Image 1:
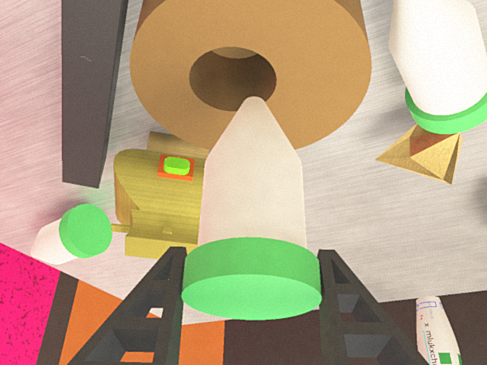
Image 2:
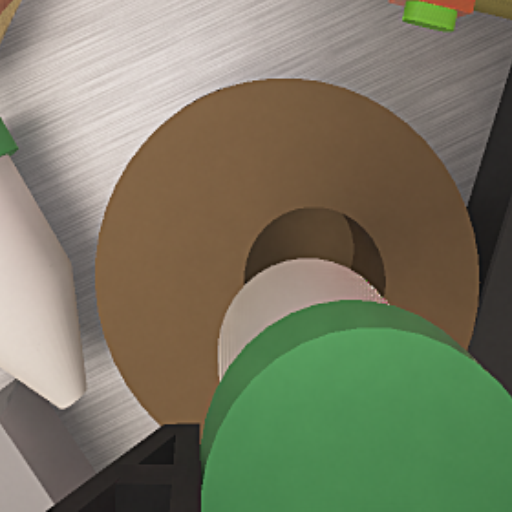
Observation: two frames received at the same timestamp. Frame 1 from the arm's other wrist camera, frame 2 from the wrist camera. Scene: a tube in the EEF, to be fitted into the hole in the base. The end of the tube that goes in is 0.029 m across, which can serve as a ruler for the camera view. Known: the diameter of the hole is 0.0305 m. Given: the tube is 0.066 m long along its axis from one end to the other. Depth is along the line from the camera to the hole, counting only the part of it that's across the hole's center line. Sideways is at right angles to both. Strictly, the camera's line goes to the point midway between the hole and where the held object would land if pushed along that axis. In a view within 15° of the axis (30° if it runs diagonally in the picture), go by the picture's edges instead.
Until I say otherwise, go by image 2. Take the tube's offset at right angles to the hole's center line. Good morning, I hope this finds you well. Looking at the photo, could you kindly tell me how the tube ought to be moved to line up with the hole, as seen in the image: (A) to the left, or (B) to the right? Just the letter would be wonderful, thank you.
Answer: B
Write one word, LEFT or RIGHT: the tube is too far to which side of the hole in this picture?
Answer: LEFT
